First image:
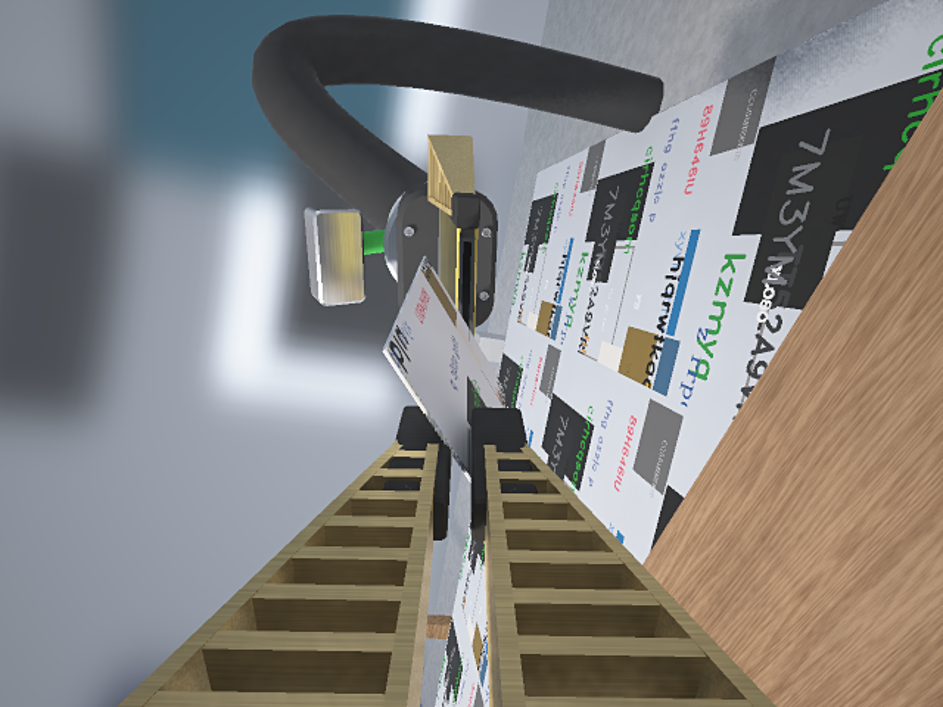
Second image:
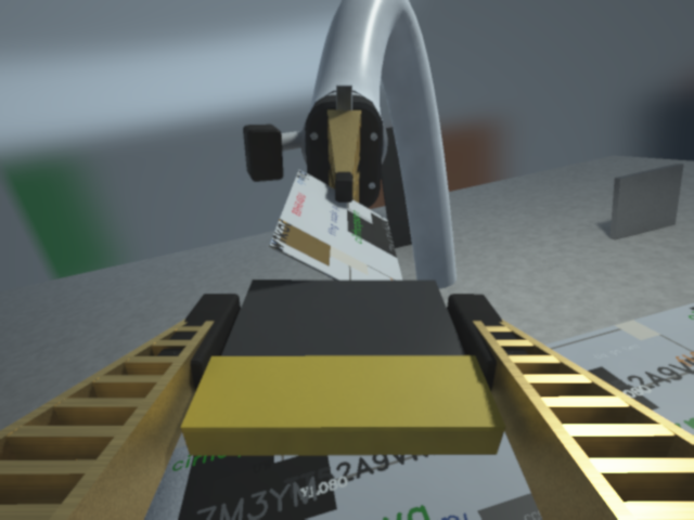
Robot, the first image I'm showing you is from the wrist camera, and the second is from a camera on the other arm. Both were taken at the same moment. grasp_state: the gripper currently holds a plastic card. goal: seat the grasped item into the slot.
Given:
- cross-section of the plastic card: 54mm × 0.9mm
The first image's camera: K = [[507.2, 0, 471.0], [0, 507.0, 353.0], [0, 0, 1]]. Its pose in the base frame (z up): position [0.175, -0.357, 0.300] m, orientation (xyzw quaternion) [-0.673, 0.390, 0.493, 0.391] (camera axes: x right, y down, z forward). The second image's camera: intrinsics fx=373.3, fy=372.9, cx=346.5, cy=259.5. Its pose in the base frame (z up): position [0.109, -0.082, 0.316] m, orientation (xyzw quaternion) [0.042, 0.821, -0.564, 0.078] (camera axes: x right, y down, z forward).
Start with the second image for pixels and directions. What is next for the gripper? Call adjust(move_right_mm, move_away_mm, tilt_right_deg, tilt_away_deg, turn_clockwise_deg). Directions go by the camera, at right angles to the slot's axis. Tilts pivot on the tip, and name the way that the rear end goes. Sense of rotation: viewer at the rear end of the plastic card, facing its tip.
adjust(-0.1, 0.2, 0, 0, 31)
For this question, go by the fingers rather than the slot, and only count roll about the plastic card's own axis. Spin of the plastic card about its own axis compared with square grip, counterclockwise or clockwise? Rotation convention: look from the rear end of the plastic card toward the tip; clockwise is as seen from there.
counterclockwise
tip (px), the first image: [464, 323]
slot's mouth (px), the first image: [465, 322]
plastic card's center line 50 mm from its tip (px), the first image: [463, 385]
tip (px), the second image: [344, 283]
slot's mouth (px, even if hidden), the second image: [344, 286]
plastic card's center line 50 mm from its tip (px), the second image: [344, 222]
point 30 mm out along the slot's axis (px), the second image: [344, 245]
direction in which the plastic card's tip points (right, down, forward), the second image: [0.01, 0.48, -0.87]
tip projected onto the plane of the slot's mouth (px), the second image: [344, 286]
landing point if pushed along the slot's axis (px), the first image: [464, 322]
